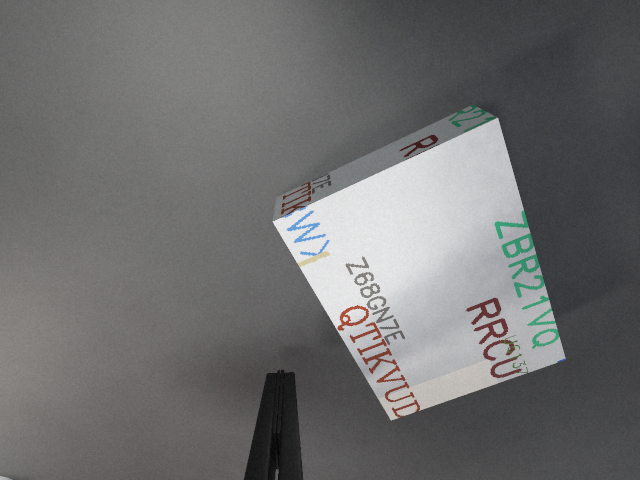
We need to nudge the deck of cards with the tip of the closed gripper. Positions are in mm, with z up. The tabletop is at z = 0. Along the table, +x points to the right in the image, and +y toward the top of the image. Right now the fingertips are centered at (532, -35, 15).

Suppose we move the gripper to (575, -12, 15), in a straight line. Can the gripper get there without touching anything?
No.

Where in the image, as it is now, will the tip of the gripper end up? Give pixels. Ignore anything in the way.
(403, 335)

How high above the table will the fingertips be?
15 mm
